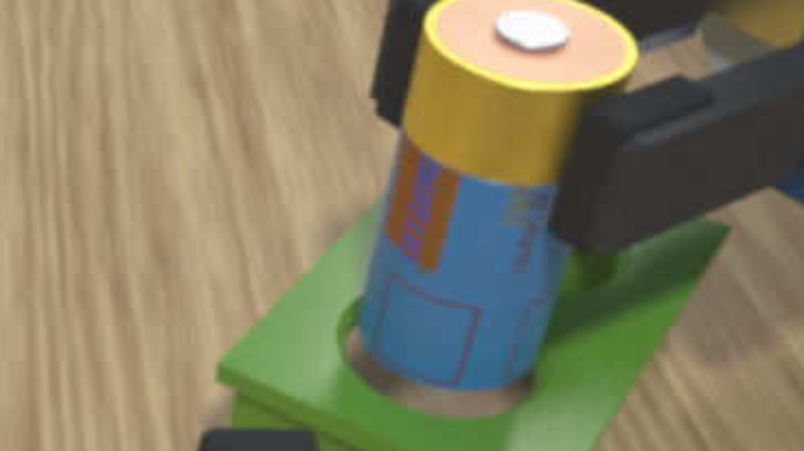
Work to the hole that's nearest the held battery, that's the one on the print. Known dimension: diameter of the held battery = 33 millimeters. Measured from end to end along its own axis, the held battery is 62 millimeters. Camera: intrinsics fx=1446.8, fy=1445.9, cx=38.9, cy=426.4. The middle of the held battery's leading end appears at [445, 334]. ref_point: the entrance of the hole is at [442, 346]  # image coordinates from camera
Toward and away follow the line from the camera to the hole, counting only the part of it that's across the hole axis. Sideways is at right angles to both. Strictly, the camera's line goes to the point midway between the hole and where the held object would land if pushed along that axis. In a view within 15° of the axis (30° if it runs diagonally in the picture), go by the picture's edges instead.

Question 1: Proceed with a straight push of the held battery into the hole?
Yes. It's lined up and straight, so push it straight in.
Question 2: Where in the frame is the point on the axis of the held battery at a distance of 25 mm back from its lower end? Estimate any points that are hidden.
[477, 223]
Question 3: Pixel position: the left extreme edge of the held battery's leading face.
[358, 313]
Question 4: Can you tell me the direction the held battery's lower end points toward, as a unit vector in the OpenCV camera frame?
[-0.03, 0.73, 0.68]
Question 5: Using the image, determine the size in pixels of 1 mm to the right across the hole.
5.5
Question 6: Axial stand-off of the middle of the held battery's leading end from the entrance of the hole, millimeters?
3 mm
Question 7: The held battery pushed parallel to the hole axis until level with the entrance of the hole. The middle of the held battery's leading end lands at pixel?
[442, 346]
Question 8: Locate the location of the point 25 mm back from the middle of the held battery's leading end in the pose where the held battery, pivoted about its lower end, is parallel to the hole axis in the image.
[477, 223]
